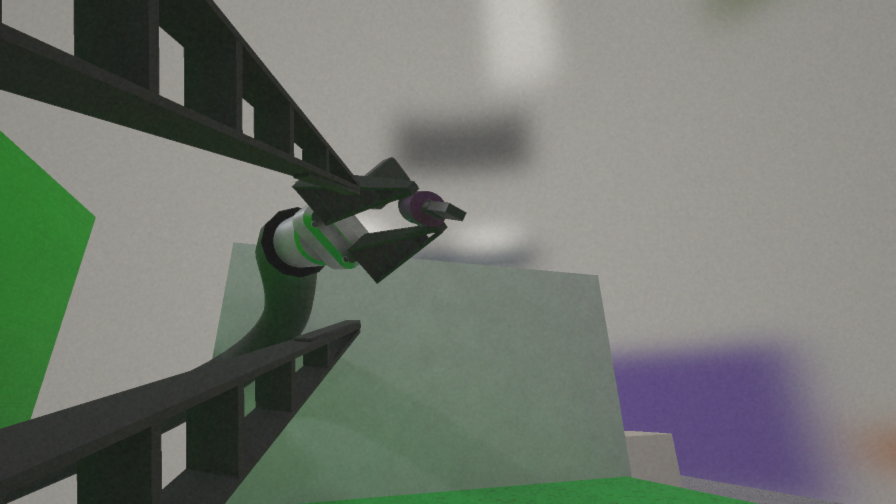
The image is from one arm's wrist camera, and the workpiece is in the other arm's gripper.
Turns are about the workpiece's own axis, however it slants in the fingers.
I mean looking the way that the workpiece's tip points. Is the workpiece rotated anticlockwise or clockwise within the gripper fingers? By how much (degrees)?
clockwise, 25°

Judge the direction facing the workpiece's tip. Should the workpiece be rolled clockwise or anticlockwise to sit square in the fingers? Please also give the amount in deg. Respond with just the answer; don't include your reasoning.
clockwise, 25°

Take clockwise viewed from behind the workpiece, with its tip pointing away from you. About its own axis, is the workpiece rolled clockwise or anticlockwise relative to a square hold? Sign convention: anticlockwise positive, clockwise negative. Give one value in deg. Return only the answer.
-25

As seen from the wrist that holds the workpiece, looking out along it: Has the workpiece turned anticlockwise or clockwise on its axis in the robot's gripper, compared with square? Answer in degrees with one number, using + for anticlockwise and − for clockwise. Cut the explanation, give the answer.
-25
